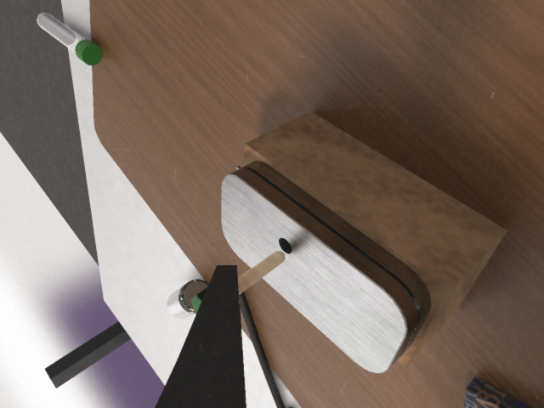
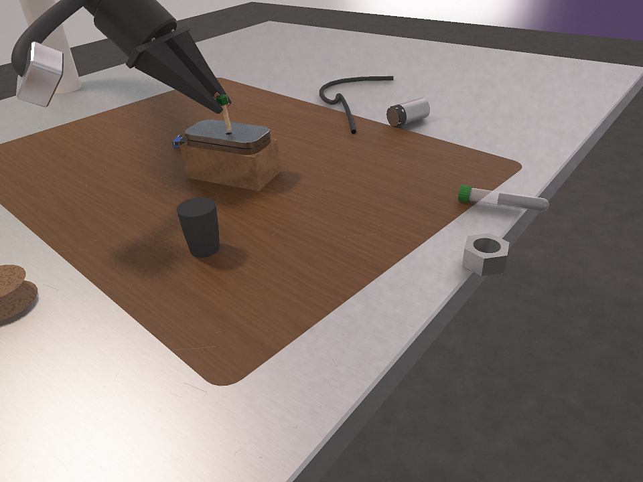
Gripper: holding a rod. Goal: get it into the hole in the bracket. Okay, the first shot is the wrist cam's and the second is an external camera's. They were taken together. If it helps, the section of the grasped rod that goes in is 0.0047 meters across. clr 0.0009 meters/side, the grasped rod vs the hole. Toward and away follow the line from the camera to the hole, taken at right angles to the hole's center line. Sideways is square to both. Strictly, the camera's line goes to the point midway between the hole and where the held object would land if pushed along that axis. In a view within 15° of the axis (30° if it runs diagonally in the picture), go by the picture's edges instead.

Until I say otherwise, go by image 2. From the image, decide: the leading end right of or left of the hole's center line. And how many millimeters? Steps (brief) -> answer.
Leading end at [229, 131], hole at [229, 133]
Gap along the axis ≈ 1.5 mm
Pushed straight in, it lands at [229, 132]
Its miss has a component of 1.1 px right
Scale that way ≈ 0.99 px/mm
Offset = 1.1 / 0.99 = 1.1 mm
So: 1.1 mm right
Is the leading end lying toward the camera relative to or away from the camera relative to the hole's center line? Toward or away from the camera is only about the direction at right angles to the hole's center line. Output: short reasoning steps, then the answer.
Image 2: leading end at [229, 131], hole at [229, 133]
Image 1: leading end at [282, 254], hole at [285, 245]
Let g be the gap along the axis, d the offset away from image 2's camera, and s the offset to the right in image 2
s ≈ 1.1 mm
In image 2 it looks 2.4 mm out along the axis: 0.93 g + 0.37 d = 2.4
In image 1 it looks 2.0 mm across the axis (down is positive): 0.91 d - 0.42 s = 2.0
Solving: g = 1.5 mm, d = 2.7 mm
So: away
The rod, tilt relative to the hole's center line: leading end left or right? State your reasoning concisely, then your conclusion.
Leading end at [229, 131]
30 mm back along its center line: [222, 103]
If it were straight, that would be at [225, 102]
The difference has a component of 2.5 px left
At about 1.02 px/mm, that's 2.5 / 1.02 = 2.5 mm
Its tail end leans asin(2.5 / 30) = 5° that way, so its leading end points right
So: right
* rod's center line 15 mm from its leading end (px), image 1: [253, 275]
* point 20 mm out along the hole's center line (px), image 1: [242, 275]
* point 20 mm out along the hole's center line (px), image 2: [226, 114]
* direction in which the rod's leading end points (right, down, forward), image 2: [0.12, 0.80, 0.59]
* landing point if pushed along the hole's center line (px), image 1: [285, 252]
